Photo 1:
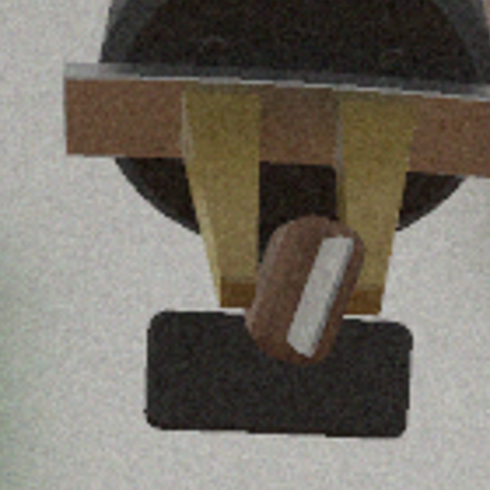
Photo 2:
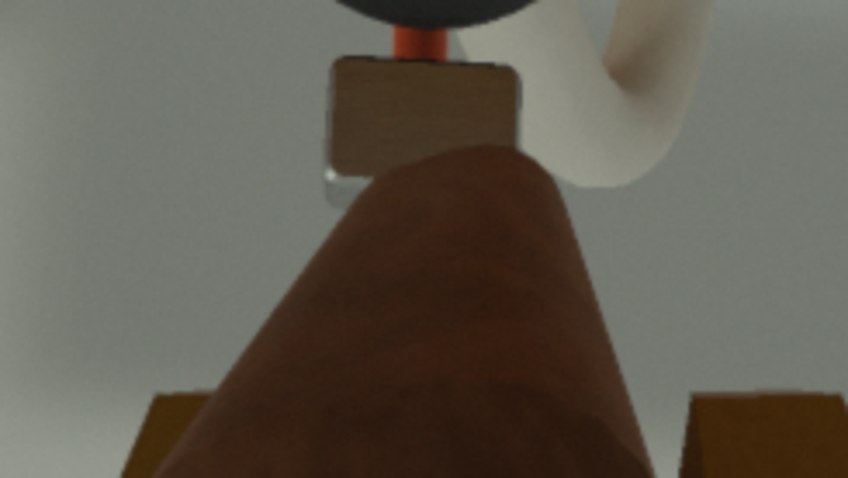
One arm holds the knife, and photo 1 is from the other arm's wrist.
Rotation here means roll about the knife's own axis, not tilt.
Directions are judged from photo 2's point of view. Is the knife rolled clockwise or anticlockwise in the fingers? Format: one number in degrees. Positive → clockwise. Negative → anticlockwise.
-16.4
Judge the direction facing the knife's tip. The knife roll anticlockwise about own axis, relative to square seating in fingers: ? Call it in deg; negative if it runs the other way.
-16.4
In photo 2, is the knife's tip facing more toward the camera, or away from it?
away
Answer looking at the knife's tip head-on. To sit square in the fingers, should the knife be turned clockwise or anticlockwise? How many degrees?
anticlockwise, 16.4 degrees
